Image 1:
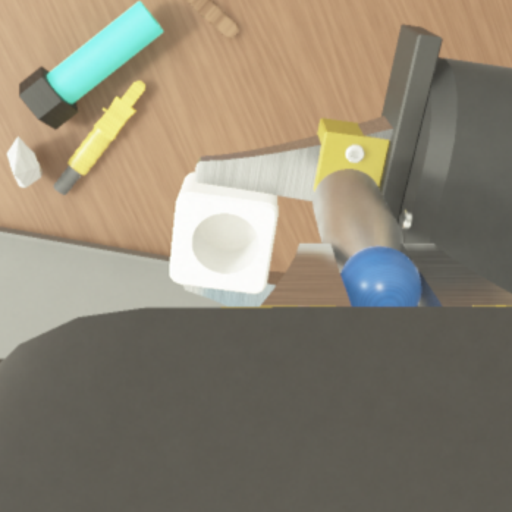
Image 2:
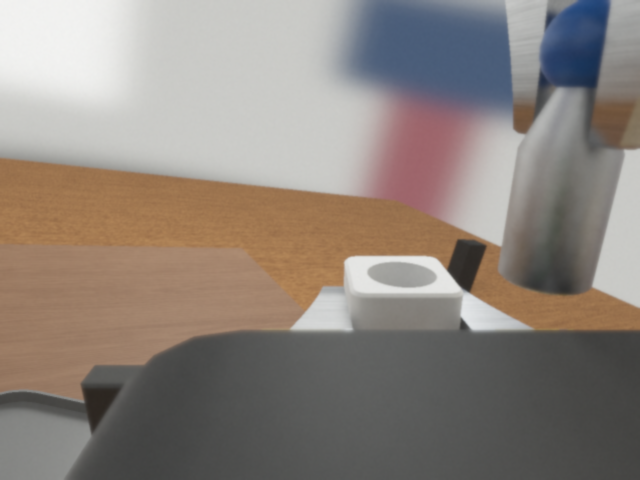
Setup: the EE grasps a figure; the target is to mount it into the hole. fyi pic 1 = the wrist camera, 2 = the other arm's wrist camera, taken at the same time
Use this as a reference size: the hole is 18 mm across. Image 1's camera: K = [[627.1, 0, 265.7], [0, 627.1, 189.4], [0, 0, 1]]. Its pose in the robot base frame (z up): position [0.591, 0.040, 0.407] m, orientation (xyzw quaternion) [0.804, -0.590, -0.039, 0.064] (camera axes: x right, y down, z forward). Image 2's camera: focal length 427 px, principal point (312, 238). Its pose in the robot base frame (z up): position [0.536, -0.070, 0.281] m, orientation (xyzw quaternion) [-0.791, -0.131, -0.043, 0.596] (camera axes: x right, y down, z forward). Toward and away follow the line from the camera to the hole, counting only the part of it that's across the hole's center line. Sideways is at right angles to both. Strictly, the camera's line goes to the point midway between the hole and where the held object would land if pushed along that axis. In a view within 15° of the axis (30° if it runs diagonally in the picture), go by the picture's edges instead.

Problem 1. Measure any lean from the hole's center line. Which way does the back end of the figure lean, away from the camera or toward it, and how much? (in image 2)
Toward the camera, 1.8 degrees.

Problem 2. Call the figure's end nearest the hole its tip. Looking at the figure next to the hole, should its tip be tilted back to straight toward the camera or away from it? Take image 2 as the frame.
Its tip should be tilted back toward the camera.

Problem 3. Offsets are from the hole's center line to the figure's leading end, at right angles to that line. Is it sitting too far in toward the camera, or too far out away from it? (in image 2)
Too far in toward the camera

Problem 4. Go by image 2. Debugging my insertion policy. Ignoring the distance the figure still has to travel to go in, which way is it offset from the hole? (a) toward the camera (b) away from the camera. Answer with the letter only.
a

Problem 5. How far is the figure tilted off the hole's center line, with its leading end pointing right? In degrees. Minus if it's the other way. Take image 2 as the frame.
-1.0
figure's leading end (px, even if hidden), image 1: (346, 200)
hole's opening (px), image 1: (225, 244)
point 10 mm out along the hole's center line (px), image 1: (222, 262)
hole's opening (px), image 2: (401, 273)
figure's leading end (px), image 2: (542, 277)
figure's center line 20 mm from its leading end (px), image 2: (563, 174)
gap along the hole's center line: 10.4 mm
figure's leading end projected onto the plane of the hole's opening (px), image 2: (534, 325)
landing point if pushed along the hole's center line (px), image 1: (341, 184)

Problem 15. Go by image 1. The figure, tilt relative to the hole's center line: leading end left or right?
left

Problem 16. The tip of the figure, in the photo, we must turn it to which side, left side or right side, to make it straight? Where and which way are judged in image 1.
right
